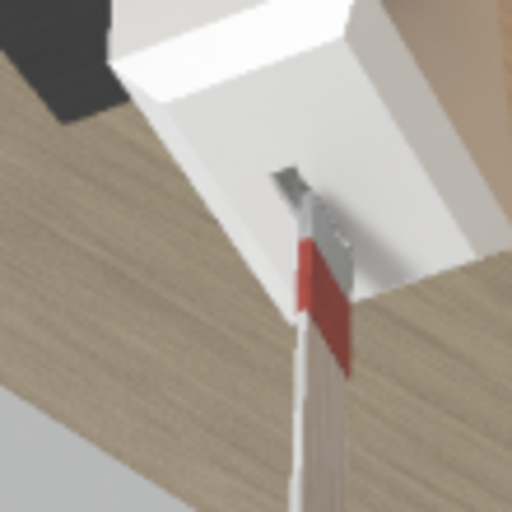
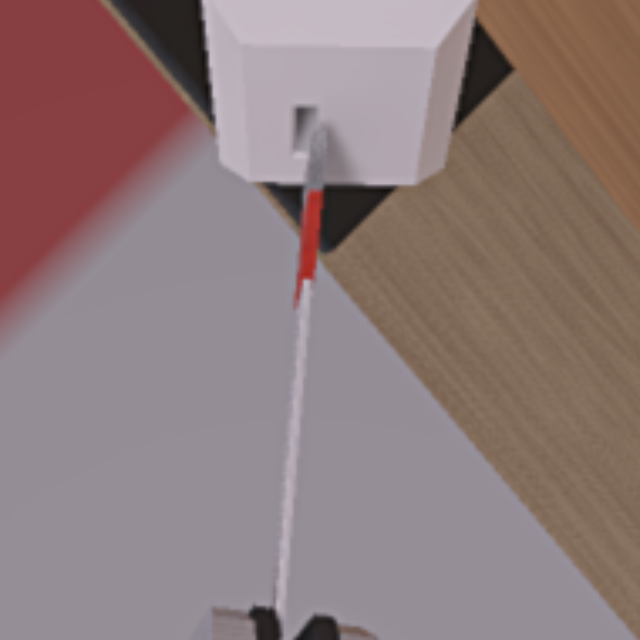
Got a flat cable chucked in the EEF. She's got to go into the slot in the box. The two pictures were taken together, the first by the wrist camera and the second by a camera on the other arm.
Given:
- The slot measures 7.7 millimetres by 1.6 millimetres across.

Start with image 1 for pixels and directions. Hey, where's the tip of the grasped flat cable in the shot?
x=326, y=228

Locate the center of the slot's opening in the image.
x=309, y=212

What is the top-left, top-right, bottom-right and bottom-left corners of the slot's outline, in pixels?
x=272, y=176, x=294, y=168, x=345, y=247, x=324, y=255

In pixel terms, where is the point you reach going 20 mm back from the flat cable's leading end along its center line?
x=319, y=474

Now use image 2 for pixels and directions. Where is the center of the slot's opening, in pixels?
x=306, y=133

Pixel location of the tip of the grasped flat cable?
x=316, y=150

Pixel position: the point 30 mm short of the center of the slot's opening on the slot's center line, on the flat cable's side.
x=298, y=566

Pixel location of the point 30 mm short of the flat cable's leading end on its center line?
x=280, y=581

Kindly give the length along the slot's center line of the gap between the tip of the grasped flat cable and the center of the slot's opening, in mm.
0.8 mm

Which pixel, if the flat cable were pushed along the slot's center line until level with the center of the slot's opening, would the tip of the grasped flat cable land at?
x=316, y=139

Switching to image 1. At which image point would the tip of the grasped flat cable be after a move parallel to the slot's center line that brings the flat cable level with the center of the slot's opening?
x=326, y=220

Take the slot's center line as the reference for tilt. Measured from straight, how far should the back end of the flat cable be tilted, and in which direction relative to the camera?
3.3°, toward the camera

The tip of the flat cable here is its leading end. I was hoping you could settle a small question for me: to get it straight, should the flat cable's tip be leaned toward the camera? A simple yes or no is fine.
No

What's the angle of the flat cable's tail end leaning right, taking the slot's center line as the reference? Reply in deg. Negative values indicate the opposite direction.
-2.7

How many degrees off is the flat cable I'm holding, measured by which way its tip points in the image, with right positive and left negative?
2.7°

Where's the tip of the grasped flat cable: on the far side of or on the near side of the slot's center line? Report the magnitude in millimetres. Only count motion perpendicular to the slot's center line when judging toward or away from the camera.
Far side, 0.7 mm
